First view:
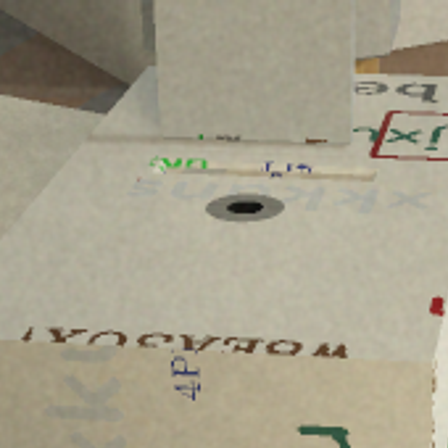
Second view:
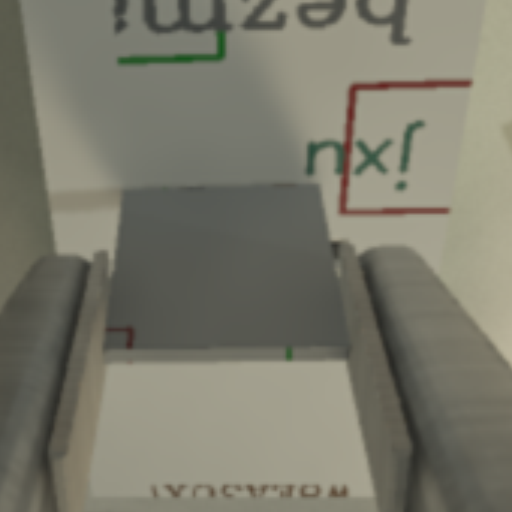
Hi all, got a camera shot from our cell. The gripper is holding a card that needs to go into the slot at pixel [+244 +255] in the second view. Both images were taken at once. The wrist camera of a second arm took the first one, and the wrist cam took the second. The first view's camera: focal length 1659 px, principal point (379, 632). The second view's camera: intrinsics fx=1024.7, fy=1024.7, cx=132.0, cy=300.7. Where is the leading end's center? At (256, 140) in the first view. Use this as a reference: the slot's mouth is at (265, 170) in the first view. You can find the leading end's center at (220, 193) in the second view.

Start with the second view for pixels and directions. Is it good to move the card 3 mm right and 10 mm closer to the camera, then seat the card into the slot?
Not yet. That move goes the wrong way. Tilt the card's back end 6° farther from the camera, pivoting on its leading end. Move the card 3 mm right and 10 mm farther from the camera. Then push it straight in.
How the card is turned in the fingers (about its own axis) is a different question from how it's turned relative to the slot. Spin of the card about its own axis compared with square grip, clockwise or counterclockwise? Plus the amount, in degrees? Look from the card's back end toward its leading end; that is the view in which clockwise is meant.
0°
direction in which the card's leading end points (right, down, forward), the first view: [-0.01, 0.88, 0.47]
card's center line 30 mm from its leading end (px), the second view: (225, 342)
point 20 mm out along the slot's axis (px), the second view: (250, 365)
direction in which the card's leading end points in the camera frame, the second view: [0.06, -0.58, 0.81]
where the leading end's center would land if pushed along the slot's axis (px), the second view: (220, 192)
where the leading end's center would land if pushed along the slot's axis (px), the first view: (256, 142)
